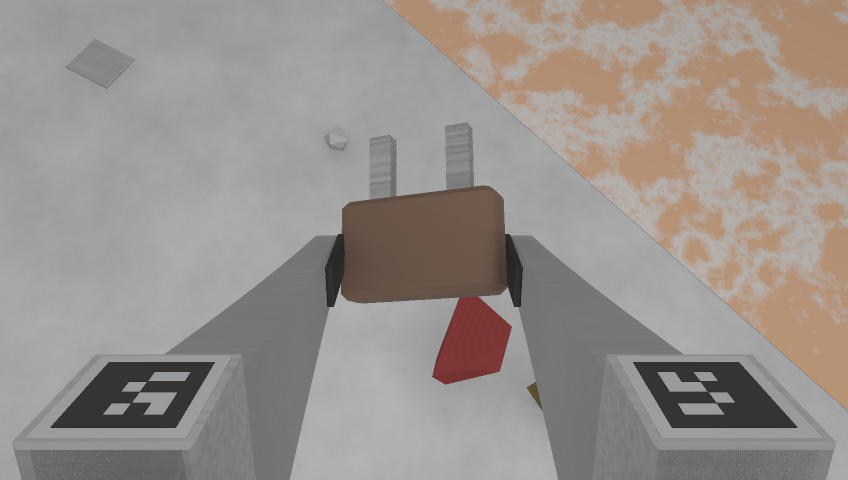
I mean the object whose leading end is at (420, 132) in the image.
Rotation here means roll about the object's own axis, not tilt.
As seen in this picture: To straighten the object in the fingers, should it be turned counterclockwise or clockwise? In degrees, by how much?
Clockwise, 21 degrees

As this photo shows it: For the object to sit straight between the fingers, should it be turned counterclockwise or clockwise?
Clockwise

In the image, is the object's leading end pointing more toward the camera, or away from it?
Away
